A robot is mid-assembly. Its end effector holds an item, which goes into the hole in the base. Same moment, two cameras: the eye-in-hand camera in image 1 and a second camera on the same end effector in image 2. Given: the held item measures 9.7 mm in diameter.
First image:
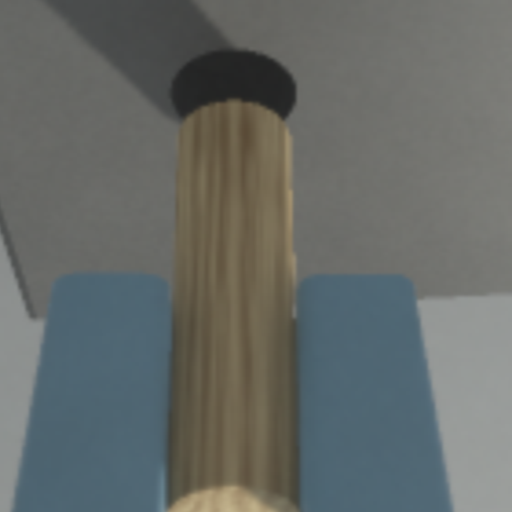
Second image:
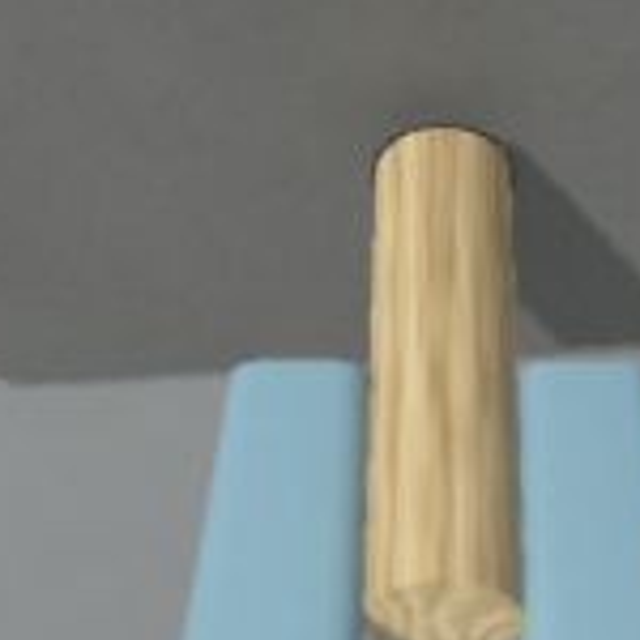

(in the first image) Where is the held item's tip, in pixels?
(233, 140)
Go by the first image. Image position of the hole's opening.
(233, 94)
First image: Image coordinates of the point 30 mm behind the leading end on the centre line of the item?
(233, 440)
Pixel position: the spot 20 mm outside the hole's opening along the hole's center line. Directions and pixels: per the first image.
(233, 280)
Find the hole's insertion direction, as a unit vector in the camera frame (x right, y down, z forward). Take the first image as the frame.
[-0.02, -0.79, 0.62]
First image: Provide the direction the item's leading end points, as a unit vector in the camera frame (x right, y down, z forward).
[-0.02, -0.79, 0.62]
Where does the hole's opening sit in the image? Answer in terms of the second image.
(443, 175)
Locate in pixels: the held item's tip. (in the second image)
(443, 175)
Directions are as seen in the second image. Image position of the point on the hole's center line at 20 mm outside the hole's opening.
(443, 391)
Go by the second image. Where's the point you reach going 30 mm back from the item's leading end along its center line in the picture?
(443, 527)
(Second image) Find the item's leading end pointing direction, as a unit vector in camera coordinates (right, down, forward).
[-0.02, -0.78, 0.62]
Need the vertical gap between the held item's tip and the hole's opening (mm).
2.7 mm
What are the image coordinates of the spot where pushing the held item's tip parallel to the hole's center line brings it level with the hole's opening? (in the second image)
(443, 149)
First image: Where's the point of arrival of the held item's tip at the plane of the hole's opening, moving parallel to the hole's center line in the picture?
(233, 117)
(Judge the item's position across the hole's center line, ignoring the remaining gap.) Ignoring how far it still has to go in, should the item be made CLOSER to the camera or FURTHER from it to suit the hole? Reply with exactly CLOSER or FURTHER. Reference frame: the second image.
FURTHER
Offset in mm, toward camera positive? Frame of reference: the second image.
2.8 mm
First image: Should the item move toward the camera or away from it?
toward
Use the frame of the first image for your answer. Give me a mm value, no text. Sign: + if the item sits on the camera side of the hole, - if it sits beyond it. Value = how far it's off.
-2.8
